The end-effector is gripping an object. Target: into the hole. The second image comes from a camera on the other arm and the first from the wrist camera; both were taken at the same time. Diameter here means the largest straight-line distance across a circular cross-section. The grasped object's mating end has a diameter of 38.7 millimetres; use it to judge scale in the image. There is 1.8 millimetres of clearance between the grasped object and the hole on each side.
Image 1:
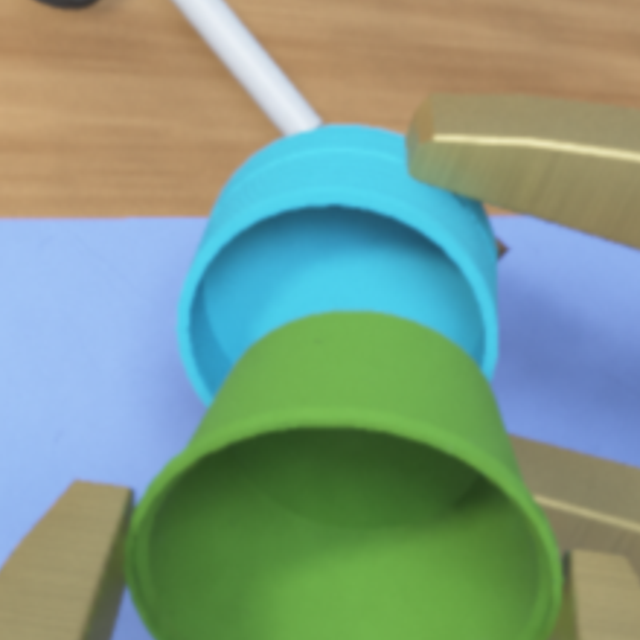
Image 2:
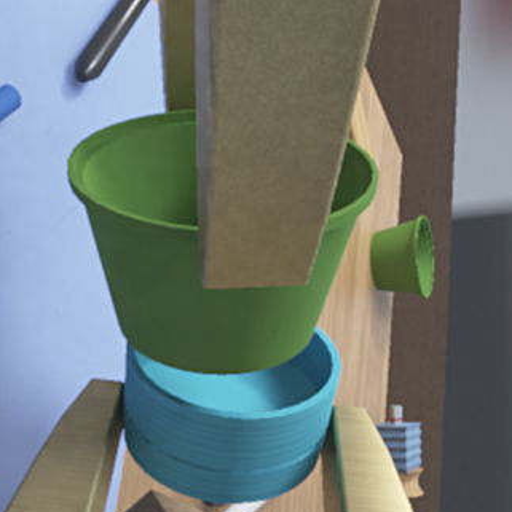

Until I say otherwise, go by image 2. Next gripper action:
Tilt the object's tail end 4 degrees right and 2 degrees away from the camera, pivoting on its leading end. Move the object 0.0045 m right and 0.0062 m away from the camera. Then push it straight in.
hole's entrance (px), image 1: [335, 342]
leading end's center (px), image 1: [358, 427]
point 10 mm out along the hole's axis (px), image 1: [328, 379]
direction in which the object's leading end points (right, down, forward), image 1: [0.09, -0.65, 0.75]
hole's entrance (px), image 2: [233, 349]
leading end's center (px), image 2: [216, 314]
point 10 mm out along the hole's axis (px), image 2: [239, 309]
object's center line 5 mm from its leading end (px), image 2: [217, 292]
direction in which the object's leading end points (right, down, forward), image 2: [-0.03, 0.78, 0.62]
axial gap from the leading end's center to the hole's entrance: 0.0117 m
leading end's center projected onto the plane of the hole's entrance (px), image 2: [210, 363]
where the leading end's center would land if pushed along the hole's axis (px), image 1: [365, 381]
